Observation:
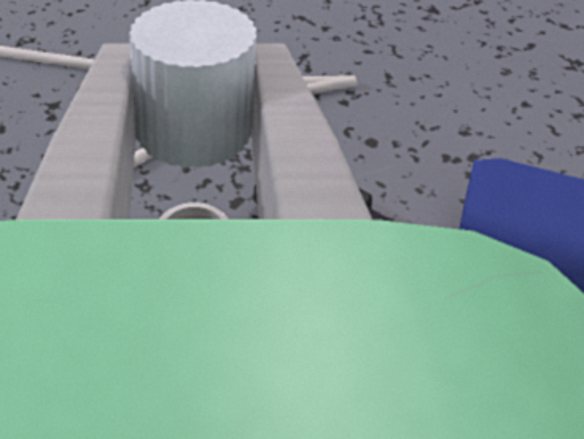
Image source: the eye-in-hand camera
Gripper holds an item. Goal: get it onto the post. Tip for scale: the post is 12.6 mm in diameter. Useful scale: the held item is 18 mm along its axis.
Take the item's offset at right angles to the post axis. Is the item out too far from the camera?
Yes
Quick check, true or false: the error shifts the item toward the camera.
False
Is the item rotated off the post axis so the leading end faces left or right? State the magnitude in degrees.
Left, 1°
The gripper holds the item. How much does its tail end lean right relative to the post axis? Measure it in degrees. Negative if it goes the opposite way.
1
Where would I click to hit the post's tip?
[193, 229]
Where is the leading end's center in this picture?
[193, 128]
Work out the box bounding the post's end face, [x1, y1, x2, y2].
[155, 201, 231, 260]
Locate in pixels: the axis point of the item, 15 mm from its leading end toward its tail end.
[193, 47]
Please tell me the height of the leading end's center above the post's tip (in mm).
18.1 mm
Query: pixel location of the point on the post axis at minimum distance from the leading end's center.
[191, 146]
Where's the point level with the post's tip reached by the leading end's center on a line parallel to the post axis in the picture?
[194, 210]
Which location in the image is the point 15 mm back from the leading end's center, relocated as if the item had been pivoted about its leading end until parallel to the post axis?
[191, 48]
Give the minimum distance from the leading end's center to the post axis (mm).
4.2 mm
